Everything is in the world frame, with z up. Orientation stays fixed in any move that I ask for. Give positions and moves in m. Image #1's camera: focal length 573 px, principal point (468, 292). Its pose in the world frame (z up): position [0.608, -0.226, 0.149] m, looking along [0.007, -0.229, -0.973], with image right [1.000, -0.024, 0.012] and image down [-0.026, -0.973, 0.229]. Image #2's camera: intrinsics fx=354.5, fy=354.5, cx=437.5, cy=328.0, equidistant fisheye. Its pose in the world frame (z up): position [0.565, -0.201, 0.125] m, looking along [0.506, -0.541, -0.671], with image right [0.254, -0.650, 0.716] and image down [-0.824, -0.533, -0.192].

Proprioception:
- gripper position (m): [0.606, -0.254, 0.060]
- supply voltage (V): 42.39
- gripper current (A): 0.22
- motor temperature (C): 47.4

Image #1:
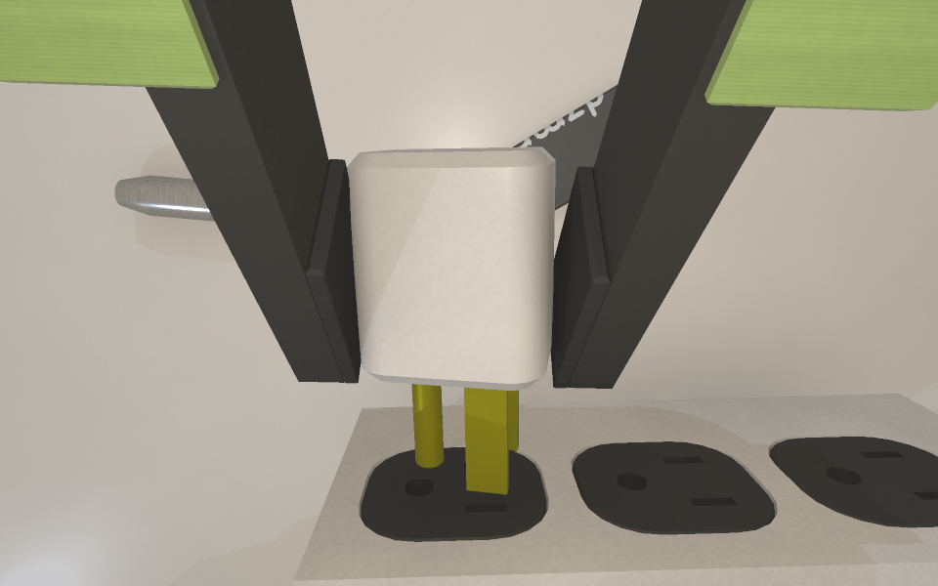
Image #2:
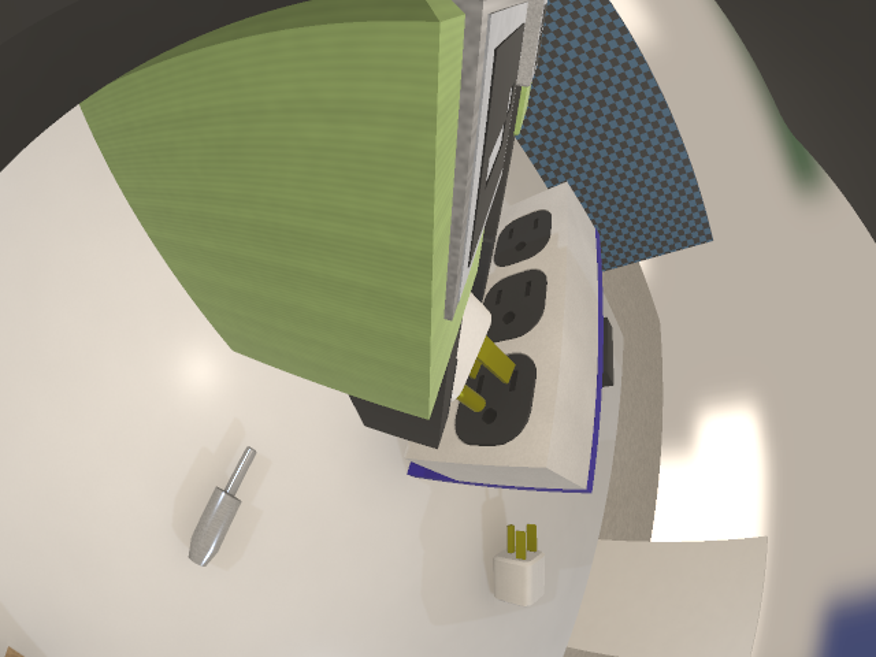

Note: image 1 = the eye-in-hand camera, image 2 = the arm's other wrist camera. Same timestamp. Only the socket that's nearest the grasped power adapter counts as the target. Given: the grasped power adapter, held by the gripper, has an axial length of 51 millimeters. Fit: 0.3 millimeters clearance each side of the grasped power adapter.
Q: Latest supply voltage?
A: 42.39 V

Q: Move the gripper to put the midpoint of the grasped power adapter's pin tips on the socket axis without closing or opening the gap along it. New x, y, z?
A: [0.604, -0.254, 0.060]
